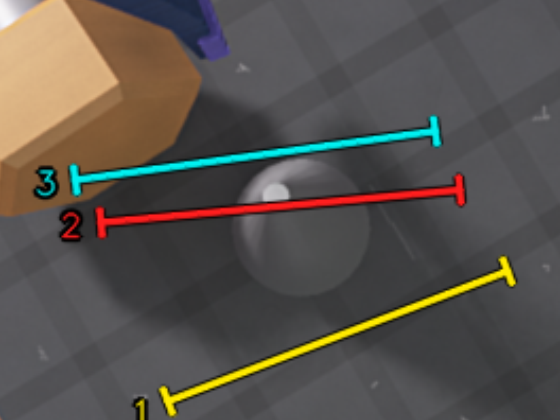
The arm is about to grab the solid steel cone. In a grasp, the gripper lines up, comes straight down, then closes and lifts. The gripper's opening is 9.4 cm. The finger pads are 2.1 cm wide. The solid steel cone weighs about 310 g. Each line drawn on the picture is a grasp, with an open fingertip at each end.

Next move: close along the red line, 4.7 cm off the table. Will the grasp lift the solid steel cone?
Yes.
